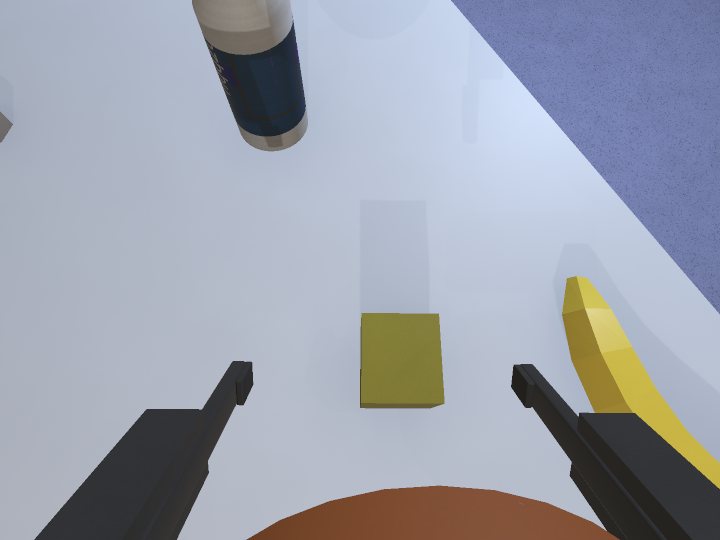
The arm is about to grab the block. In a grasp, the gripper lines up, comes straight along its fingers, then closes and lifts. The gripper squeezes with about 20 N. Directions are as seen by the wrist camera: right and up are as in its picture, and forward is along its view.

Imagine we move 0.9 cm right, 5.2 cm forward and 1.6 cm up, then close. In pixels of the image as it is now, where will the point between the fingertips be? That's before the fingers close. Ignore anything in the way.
(396, 316)

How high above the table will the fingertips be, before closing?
3.3 cm

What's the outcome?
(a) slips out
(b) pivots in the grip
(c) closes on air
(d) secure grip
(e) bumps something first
d

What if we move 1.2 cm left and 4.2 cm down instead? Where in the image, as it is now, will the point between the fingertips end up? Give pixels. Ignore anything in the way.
(349, 489)

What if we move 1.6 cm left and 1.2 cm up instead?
(339, 341)

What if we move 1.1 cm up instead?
(382, 345)

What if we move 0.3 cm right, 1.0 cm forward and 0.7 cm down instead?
(389, 385)

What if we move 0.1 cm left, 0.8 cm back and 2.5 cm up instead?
(380, 307)

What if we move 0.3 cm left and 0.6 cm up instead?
(374, 357)

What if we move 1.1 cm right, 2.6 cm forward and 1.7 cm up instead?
(405, 319)

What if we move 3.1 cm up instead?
(382, 290)
